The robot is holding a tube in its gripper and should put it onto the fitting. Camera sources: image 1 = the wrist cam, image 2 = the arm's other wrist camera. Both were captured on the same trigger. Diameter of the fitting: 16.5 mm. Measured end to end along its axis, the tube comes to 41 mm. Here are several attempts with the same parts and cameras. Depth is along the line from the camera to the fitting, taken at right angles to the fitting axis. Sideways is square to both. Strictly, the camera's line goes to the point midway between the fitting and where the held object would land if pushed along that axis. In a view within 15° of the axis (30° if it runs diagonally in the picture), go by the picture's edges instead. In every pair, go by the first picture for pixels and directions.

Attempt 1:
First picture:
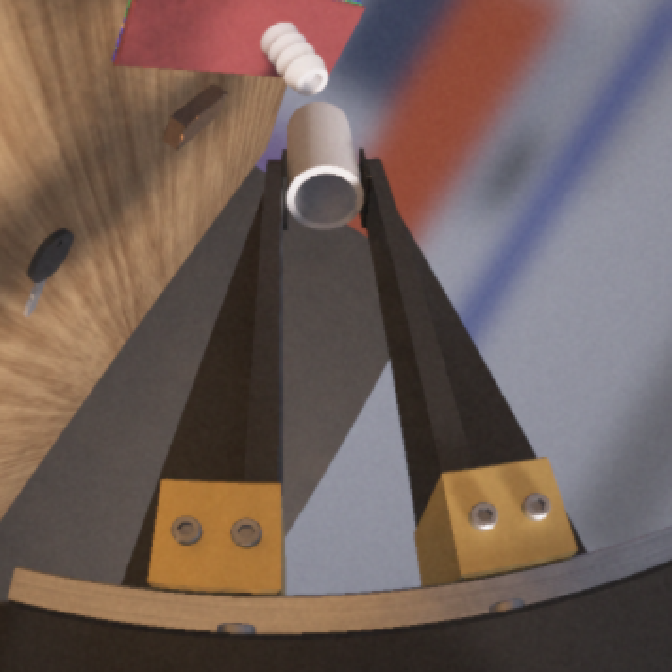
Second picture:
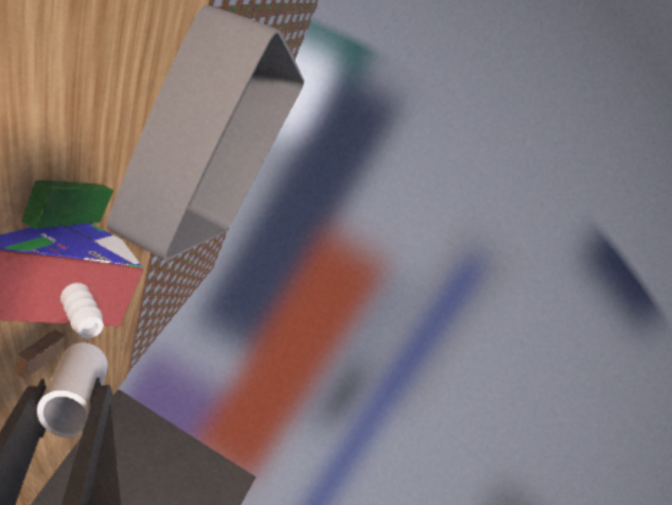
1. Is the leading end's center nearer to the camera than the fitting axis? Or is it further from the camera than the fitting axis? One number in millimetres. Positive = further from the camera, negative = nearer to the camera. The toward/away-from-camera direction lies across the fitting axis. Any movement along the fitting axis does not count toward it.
-5.7
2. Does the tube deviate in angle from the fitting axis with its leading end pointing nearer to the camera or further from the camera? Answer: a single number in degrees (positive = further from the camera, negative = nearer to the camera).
29.2

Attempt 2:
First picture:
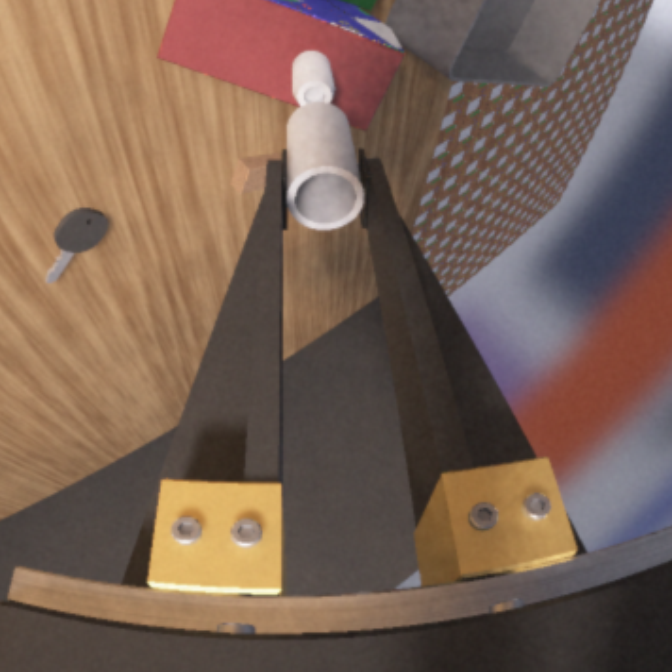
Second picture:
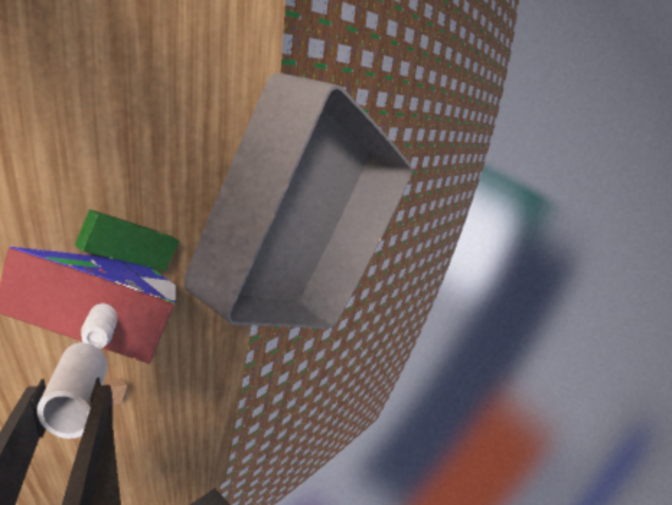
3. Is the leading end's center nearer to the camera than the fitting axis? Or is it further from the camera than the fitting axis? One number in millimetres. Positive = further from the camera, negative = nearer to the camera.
0.1
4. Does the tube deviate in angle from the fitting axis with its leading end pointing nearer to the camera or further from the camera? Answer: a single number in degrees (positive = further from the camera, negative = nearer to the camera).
0.0

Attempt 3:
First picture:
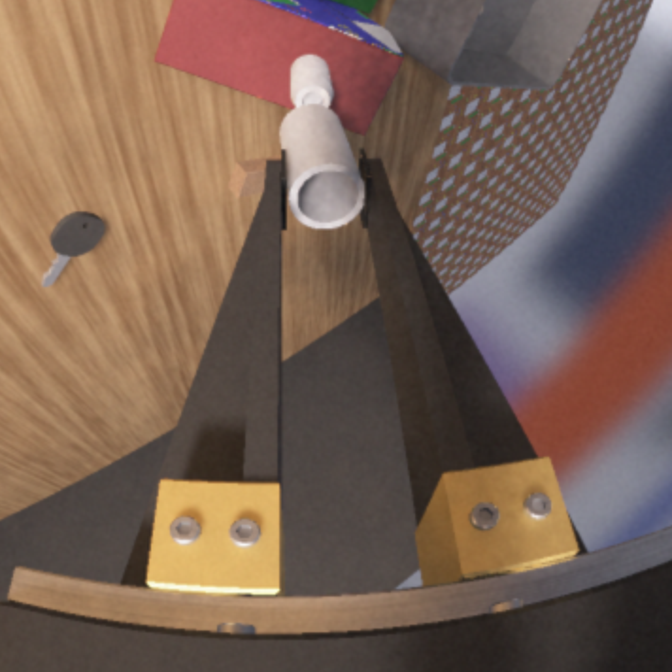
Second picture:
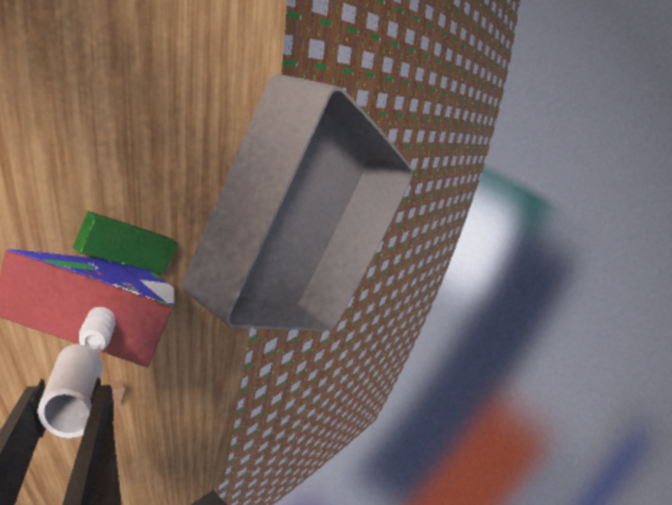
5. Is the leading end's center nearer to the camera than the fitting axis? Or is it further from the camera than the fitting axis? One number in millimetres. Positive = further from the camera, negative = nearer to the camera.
0.0
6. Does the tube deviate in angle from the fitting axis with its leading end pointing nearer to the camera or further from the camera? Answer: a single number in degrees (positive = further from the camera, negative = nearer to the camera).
1.5

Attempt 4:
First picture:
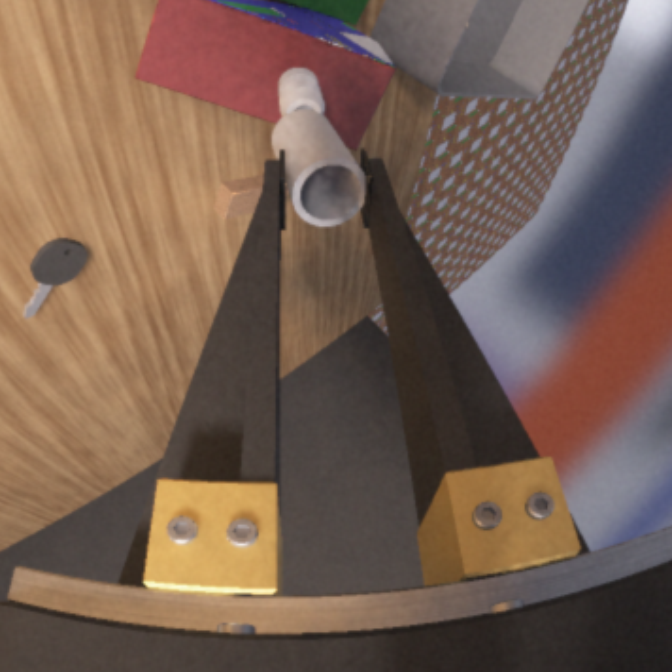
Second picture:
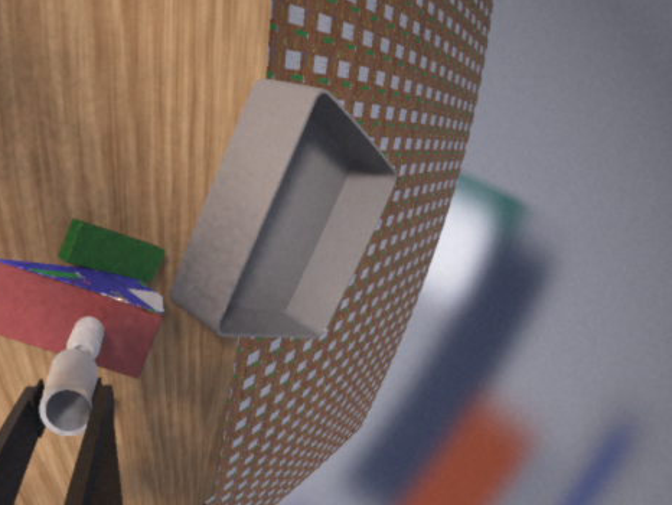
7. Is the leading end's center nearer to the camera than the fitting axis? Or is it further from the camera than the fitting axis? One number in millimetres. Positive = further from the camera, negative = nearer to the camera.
2.1
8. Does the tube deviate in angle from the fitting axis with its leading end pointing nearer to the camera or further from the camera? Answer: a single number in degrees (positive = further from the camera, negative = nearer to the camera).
3.4

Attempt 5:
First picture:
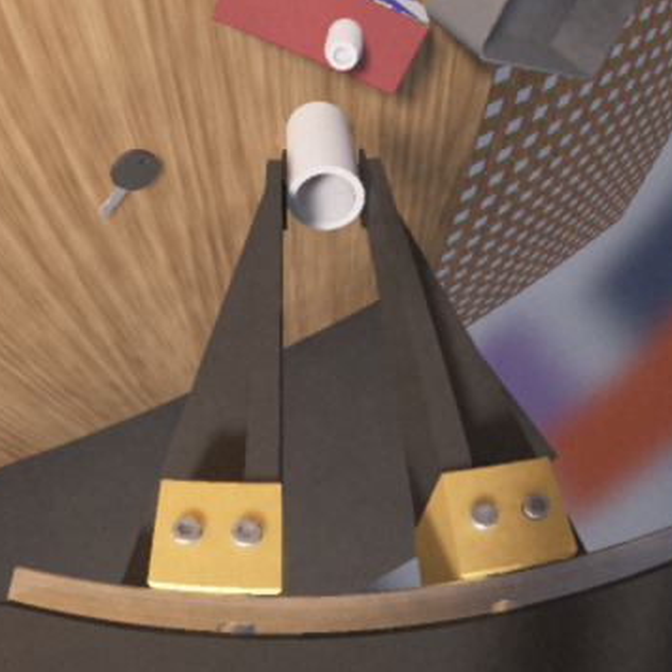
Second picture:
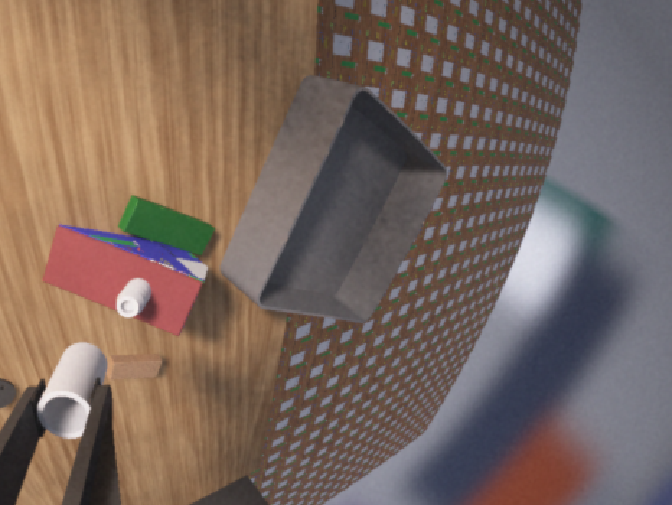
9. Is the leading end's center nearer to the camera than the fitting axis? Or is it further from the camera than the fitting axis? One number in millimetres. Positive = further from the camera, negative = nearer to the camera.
4.4
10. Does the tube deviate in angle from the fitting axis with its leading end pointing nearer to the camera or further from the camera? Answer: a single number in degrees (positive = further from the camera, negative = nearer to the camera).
1.7
